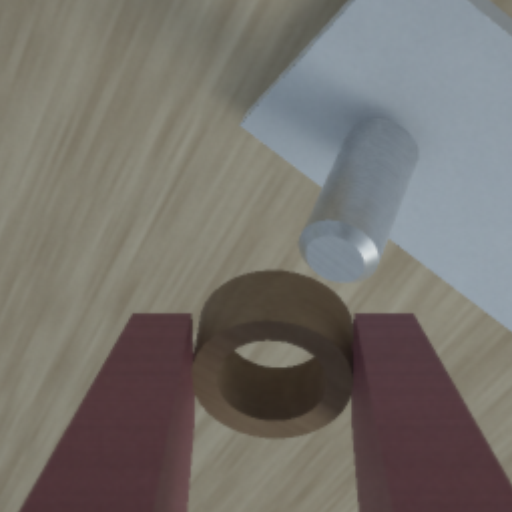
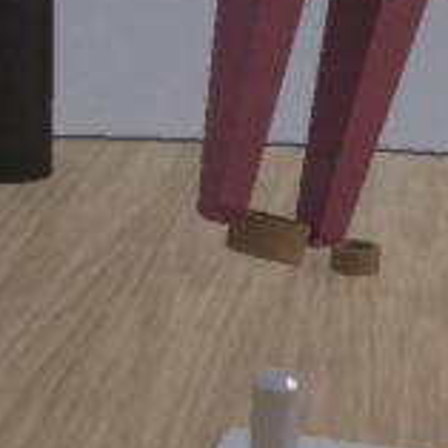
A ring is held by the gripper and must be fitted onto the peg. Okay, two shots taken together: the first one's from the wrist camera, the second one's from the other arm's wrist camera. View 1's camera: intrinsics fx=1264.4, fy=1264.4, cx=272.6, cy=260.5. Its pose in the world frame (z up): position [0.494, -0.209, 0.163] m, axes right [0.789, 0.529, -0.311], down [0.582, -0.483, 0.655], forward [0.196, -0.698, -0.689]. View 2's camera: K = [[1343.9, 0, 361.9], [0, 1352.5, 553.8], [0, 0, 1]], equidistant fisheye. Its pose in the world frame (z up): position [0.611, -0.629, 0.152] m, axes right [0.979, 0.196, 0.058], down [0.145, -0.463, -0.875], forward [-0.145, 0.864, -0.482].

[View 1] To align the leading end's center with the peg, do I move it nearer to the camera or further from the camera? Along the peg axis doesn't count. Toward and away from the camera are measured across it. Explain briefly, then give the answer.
View 1: leading end at (276, 328), peg at (335, 259)
View 2: leading end at (262, 254), peg at (276, 374)
Let g be the gap along the axis, d the offset away from view 1's camera, and s the offset to the right in view 1
s ≈ -3.5 mm
In view 1 it looks 10.8 mm out along the axis: 0.71 g + 0.7 d + 0.01 s = 10.8
In view 2 it looks 28.9 mm out along the axis: 0.93 g - 0.36 d + 0.03 s = 28.9
Solving: g = 26.7 mm, d = -11.6 mm
Final answer: Further
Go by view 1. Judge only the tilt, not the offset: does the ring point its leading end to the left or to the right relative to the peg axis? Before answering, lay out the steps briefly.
Leading end at (276, 328)
10 mm back along its center line: (271, 384)
If it were straight, that would be at (250, 386)
The difference has a component of 18.7 px to the right
At about 8.41 px/mm, that's 18.7 / 8.41 = 2.2 mm
Its back end leans asin(2.2 / 10) = 13° that way, so its leading end points to the left
Final answer: Left
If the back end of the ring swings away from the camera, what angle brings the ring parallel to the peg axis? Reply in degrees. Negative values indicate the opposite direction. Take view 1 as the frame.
9
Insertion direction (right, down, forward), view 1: [0.31, -0.65, 0.69]
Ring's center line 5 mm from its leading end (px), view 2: (267, 235)
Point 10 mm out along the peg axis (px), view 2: (277, 335)
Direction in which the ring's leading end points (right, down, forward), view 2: [-0.26, 0.92, 0.30]
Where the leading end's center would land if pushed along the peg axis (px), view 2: (259, 357)
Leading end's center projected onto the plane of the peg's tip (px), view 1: (335, 196)
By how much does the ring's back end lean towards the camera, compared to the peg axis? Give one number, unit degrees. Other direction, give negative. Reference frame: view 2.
-10
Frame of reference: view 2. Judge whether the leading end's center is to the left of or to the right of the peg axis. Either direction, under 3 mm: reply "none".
Left
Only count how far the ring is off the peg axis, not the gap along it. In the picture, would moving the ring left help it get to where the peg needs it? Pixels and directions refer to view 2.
No
